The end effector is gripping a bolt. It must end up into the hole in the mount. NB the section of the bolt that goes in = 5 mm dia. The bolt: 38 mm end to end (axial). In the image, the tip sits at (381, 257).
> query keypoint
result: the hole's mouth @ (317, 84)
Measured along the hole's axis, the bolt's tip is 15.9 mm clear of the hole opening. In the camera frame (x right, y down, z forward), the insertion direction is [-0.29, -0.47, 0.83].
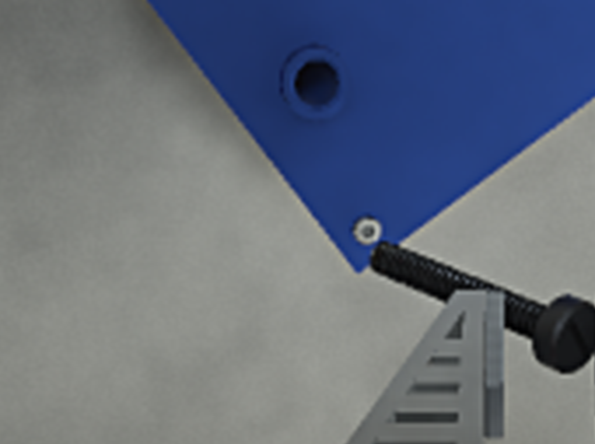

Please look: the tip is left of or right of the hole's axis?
Right
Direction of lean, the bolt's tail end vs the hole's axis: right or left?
Right
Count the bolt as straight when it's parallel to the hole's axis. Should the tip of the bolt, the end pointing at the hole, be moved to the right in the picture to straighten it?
Yes
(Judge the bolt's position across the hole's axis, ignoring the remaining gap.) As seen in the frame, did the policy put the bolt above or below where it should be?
Below
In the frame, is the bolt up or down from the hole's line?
It's down from the line in the frame.
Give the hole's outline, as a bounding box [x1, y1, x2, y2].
[295, 61, 339, 107]
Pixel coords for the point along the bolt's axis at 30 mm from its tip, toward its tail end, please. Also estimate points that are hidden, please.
(532, 319)
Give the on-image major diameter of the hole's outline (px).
46 px
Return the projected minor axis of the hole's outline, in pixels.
44 px
